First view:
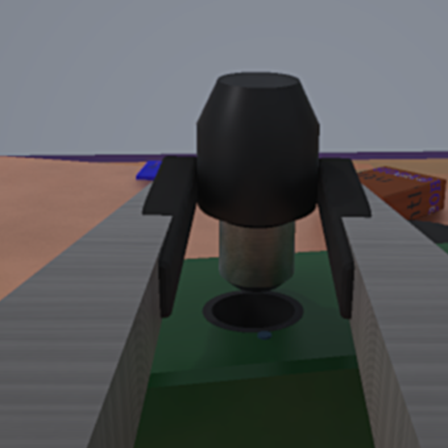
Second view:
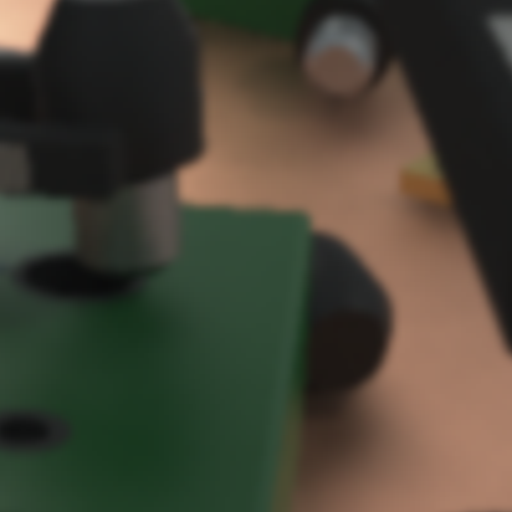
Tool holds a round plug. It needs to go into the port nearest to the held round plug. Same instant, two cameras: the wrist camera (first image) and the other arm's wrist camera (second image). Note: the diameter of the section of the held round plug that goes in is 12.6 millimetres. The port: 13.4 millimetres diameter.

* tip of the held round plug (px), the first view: x=256, y=279
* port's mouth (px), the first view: x=253, y=309
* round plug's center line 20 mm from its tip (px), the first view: x=257, y=167
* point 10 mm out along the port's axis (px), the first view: x=253, y=251
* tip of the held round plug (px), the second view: x=130, y=265
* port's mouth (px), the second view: x=78, y=275
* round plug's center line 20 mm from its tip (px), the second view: x=120, y=103
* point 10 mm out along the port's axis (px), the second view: x=80, y=197
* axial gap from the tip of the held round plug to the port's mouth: 3 mm
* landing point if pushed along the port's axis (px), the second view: x=129, y=284
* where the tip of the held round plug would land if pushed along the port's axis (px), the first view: x=256, y=293
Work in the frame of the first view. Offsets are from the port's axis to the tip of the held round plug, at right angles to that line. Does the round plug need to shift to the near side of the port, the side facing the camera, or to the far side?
near
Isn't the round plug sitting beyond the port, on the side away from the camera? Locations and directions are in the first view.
Yes
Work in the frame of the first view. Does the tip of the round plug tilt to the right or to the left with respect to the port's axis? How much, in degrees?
0°
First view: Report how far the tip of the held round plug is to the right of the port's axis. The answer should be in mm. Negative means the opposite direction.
1
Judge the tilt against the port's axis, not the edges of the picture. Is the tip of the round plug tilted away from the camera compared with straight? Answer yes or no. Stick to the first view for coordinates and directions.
yes
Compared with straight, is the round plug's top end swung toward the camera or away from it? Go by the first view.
The top end is swung toward the camera.
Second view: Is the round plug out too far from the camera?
No
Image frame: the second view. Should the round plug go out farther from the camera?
Yes
